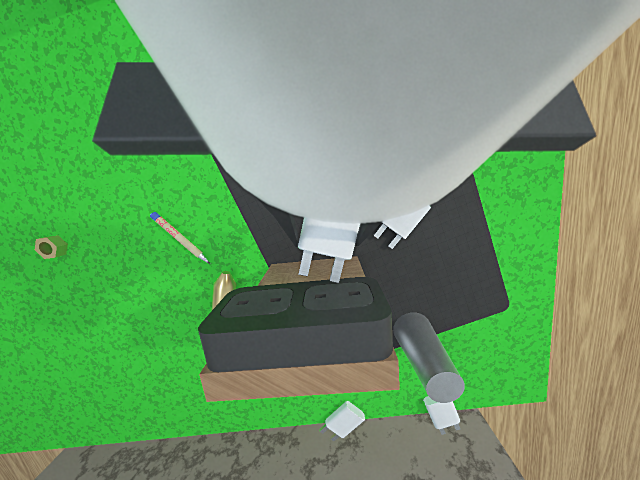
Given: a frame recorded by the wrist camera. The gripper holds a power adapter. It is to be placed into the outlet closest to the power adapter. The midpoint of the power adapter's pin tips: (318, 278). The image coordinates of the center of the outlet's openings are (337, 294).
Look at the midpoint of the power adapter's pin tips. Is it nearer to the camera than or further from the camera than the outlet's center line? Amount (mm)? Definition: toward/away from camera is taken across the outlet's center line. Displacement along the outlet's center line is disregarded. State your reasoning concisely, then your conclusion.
Tip at (318, 278), outlet at (337, 294)
Gap along the axis ≈ 7.3 mm
Pushed straight in, it lands at (319, 288)
Its miss has a component of 8.4 px further from the camera
Scale that way ≈ 0.65 px/mm
Offset = 8.4 / 0.65 = 12.9 mm
Answer: 12.9 mm further
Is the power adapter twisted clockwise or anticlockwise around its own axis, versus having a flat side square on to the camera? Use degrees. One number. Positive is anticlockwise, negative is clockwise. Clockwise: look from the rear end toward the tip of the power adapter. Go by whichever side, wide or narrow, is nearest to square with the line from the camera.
+5
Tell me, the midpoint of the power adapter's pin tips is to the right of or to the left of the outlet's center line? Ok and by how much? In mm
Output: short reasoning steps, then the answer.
Tip at (318, 278), outlet at (337, 294)
Gap along the axis ≈ 7.3 mm
Pushed straight in, it lands at (319, 288)
Its miss has a component of 16.7 px to the left
Scale that way ≈ 1.48 px/mm
Offset = 16.7 / 1.48 = 11.3 mm
Answer: 11.3 mm left
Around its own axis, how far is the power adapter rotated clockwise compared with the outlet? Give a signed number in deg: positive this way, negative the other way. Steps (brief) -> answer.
Across its tip, its midline runs from (298, 274) to (338, 282)
Matched to the outlet, that would run from (298, 273) to (338, 282)
So it's rolled about 2° anticlockwise
Answer: -2
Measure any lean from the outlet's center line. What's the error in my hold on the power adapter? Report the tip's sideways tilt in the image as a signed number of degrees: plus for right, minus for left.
-19°
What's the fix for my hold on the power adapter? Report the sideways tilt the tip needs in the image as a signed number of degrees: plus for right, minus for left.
19°
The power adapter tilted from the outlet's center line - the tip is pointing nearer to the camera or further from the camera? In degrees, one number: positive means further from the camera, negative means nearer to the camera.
-5
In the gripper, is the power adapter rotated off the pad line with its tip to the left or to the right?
left
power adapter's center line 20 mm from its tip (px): (325, 250)
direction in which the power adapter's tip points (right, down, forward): [-0.22, 0.97, 0.14]
